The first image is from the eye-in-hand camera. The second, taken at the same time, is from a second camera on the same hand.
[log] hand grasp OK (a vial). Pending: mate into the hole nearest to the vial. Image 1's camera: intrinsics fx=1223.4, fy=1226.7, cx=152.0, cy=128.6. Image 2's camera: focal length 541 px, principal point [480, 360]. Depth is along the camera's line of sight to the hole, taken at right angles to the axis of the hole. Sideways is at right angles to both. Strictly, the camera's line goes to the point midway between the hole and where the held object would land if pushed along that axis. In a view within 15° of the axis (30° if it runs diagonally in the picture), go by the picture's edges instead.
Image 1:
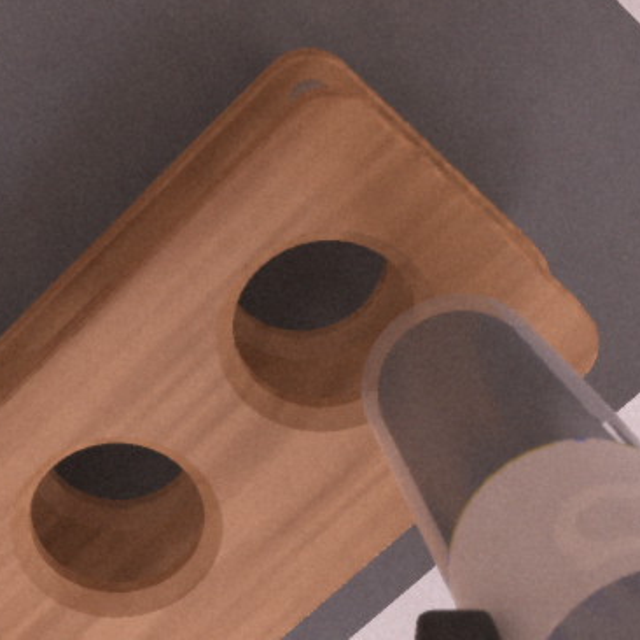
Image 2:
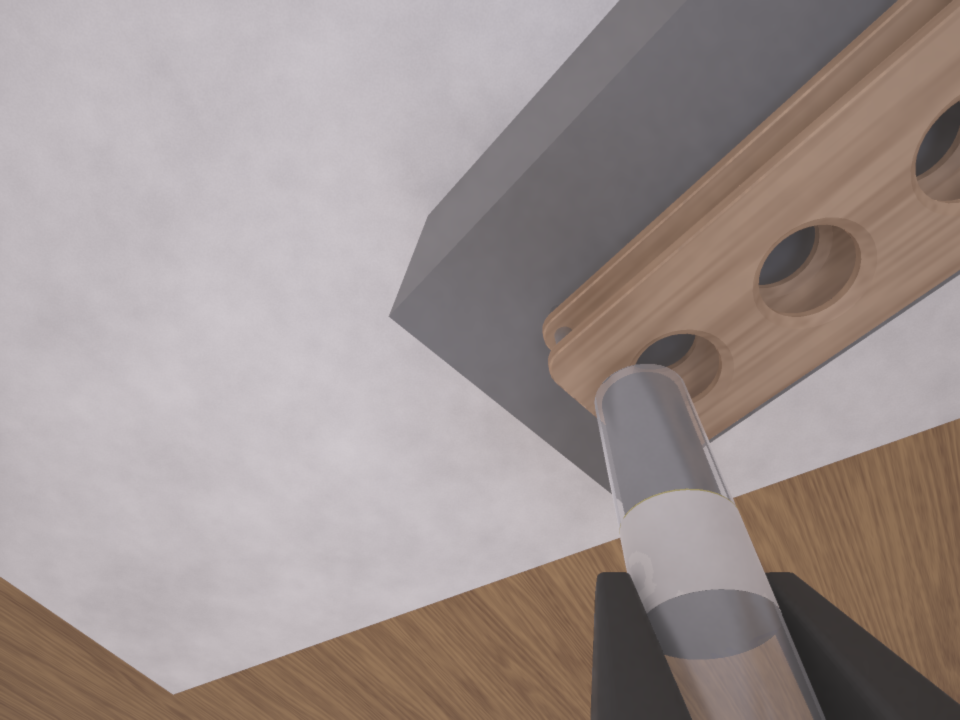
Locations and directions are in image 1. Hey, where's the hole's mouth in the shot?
[327, 333]

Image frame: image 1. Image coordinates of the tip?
[453, 380]

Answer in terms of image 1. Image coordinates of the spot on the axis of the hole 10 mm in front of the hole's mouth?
[342, 379]

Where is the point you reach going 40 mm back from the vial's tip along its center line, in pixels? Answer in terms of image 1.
[609, 607]

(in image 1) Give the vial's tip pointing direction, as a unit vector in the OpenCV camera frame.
[-0.03, -0.20, 0.98]

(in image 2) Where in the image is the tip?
[639, 396]

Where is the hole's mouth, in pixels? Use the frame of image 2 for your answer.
[679, 376]

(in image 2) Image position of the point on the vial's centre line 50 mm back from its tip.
[708, 623]

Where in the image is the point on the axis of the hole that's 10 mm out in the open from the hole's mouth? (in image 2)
[693, 401]

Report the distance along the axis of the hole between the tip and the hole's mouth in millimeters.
9.3 mm

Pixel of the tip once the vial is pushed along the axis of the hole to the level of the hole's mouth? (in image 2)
[629, 374]

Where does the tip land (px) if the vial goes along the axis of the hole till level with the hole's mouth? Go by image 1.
[432, 337]

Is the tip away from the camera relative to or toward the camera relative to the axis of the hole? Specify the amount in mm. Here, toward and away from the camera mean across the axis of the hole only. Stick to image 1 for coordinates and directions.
away, 5.0 mm

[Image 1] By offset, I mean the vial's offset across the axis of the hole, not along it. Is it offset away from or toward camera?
Away

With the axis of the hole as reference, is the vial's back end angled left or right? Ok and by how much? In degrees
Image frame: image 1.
right, 4°

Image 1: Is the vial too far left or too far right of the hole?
right

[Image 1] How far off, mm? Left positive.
-10.4 mm

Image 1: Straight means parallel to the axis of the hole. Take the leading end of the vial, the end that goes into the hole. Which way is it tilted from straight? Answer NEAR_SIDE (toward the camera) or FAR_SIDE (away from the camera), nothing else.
FAR_SIDE

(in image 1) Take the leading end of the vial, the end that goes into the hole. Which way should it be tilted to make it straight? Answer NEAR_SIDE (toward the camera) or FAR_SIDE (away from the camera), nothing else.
NEAR_SIDE
